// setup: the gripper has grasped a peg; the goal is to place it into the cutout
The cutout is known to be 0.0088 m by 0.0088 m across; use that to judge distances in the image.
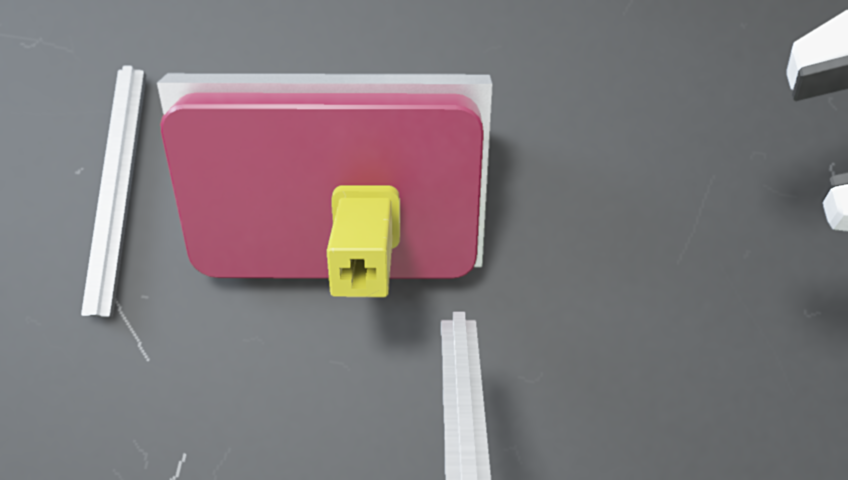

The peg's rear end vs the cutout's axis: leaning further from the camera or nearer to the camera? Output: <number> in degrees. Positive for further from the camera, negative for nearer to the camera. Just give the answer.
2
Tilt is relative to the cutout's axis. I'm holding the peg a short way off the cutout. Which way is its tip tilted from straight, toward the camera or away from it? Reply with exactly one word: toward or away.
toward
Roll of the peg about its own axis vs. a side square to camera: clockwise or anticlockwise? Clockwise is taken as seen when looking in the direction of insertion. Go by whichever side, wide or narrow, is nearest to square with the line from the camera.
Clockwise
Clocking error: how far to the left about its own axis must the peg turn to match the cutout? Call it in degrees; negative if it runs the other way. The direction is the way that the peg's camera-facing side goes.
0
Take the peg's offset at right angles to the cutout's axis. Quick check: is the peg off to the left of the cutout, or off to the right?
It's off to the right.
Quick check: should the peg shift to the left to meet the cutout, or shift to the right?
It should shift to the left.
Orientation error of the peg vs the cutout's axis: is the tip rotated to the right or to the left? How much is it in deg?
0 degrees
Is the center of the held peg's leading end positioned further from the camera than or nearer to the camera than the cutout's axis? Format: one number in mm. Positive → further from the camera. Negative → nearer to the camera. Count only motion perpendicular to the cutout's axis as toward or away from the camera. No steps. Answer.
7.5
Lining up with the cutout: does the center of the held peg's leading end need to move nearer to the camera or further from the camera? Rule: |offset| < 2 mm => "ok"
Nearer
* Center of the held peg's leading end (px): (458, 324)
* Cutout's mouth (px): (358, 273)
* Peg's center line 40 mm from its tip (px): (467, 465)
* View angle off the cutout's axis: 34 degrees
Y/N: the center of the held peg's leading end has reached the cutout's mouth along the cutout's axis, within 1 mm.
No
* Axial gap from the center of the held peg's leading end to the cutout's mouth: 8.7 mm
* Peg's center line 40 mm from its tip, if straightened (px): (467, 460)
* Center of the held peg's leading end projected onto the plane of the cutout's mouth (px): (456, 302)
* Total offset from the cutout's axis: 25.5 mm
